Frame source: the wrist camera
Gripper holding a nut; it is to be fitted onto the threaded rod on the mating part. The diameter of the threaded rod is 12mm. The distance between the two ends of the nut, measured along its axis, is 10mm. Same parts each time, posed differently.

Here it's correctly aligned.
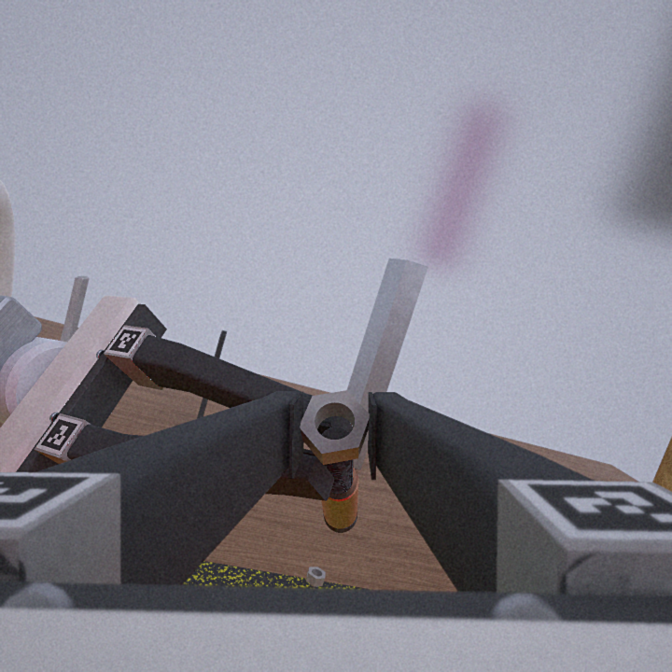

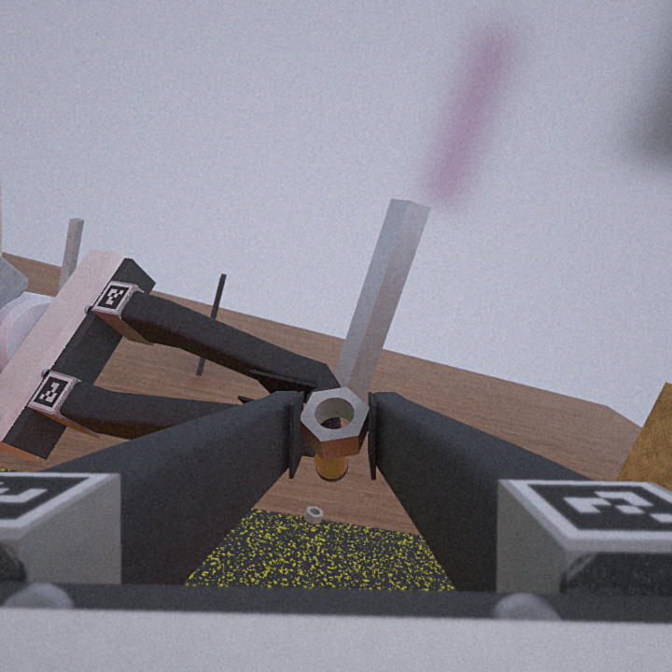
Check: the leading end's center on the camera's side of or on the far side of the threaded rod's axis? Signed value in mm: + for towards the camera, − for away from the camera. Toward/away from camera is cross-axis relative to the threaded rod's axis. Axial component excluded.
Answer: 12
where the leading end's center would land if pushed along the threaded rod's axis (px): (336, 436)
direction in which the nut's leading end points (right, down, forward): [0.04, 0.72, 0.69]
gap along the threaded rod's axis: 4 mm

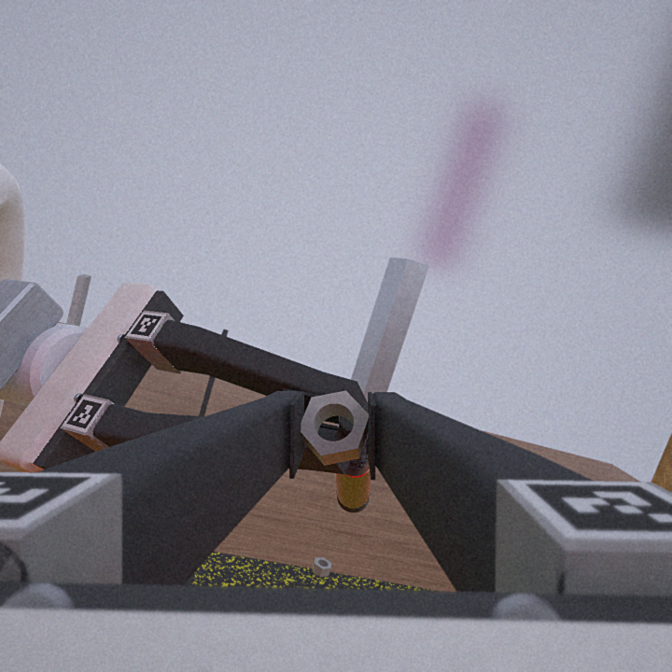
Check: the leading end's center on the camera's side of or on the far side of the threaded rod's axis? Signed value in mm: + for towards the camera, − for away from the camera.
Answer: 10
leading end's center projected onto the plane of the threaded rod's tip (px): (337, 444)
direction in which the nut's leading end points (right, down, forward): [0.08, 0.51, 0.85]
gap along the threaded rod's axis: 10 mm
